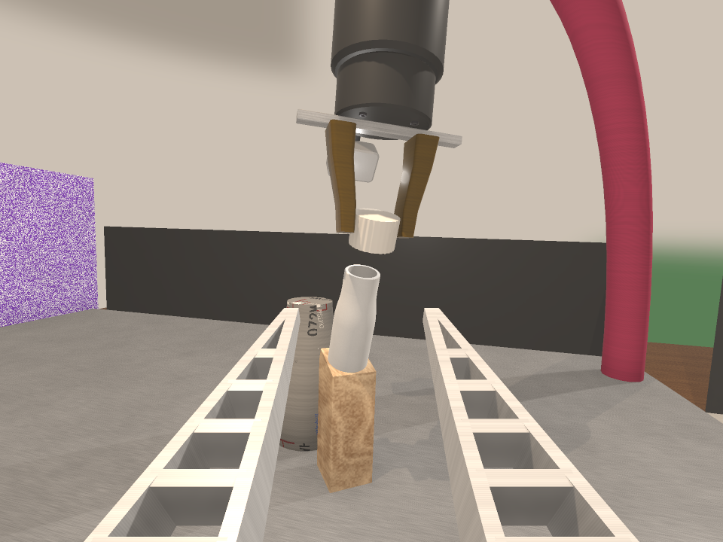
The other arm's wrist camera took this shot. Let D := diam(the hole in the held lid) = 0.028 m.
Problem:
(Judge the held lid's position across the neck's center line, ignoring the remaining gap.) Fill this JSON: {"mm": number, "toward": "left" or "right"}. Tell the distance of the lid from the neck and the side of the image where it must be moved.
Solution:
{"mm": 3, "toward": "left"}

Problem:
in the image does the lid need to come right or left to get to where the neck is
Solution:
left

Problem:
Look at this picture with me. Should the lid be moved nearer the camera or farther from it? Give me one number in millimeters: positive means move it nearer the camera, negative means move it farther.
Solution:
-8 mm
